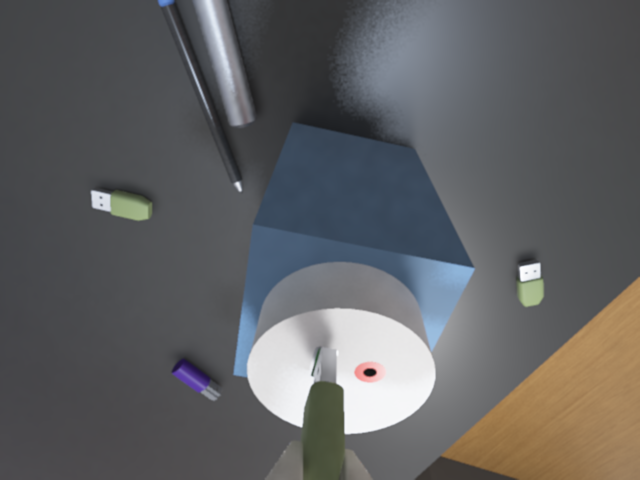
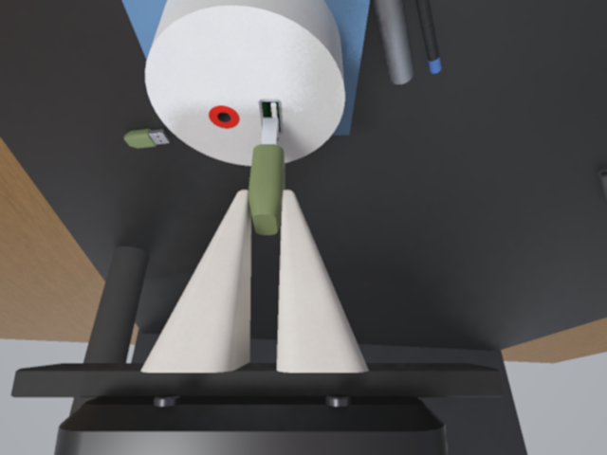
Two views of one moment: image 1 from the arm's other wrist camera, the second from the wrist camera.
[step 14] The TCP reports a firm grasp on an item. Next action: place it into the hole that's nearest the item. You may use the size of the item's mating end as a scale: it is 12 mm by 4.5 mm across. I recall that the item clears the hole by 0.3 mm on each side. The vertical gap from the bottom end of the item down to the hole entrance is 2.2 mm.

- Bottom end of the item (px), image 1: [325, 361]
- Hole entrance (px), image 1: [322, 364]
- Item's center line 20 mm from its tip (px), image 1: [322, 427]
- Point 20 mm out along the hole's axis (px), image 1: [319, 427]
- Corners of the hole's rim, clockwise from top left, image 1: [318, 348], [335, 351], [326, 379], [310, 376]
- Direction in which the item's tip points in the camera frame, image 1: [0.05, -0.55, 0.84]
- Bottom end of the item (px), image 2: [271, 132]
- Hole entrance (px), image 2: [271, 117]
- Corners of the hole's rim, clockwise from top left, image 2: [261, 101], [278, 101], [280, 132], [264, 132]
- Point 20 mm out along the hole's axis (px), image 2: [268, 168]
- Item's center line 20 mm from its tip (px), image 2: [268, 182]
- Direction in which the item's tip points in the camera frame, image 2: [0.01, -0.86, 0.52]
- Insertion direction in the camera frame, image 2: [0.00, -0.87, 0.50]
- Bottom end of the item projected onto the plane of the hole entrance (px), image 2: [272, 126]
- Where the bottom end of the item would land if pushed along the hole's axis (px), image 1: [325, 355]
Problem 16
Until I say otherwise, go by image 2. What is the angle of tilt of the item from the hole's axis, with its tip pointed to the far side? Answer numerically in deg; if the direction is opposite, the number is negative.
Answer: 1
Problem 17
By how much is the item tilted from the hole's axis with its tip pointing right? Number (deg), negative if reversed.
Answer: 0
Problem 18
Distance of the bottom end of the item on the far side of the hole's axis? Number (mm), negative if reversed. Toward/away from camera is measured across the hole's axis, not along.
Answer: 3.9
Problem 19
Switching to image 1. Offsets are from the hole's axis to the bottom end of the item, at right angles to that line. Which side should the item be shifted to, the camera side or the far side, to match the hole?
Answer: The far side, 3.9 mm.
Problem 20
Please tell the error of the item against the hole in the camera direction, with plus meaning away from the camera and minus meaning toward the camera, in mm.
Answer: -3.9 mm
